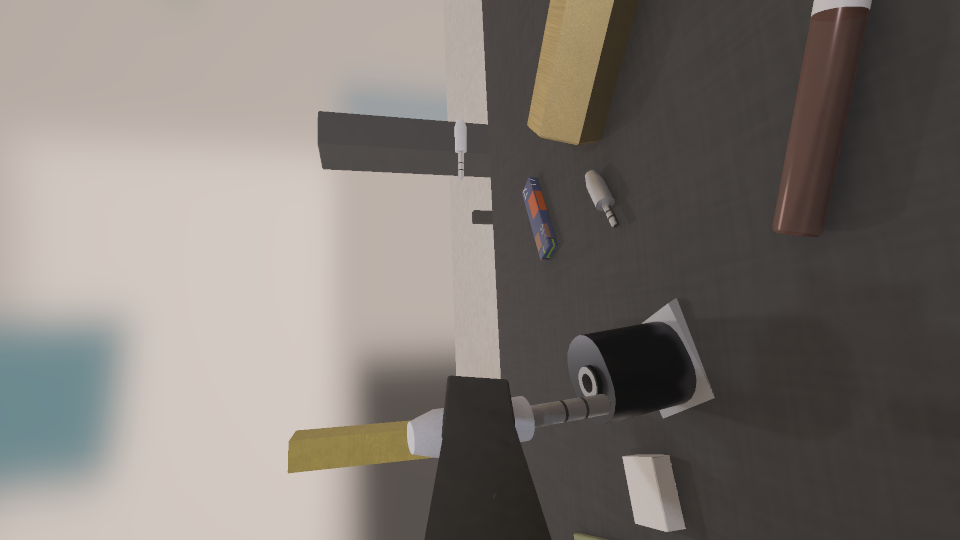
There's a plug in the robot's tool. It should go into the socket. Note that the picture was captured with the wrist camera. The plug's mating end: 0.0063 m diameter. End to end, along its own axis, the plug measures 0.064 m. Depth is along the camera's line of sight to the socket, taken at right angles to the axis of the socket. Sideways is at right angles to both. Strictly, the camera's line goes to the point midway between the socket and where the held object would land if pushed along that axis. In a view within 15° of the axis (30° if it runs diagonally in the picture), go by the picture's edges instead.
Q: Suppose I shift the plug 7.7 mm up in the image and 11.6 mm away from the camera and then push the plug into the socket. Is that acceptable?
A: Not yet. Swing the plug's rear end 3.0° down in the image and 5.8° away from the camera, pivoting on its tip. Then make that move, and push it straight in.
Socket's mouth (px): [587, 383]
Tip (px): [606, 403]
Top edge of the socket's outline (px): [584, 373]
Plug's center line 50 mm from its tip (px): [460, 429]
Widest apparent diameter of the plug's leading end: 15 px
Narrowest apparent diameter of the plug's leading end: 8 px
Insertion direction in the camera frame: [0.94, -0.11, 0.31]
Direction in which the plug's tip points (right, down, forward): [0.92, -0.02, 0.38]
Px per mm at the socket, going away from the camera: 1.4
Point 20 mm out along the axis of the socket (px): [535, 394]
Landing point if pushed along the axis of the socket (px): [611, 402]
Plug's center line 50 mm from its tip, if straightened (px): [457, 439]
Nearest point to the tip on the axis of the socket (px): [582, 384]
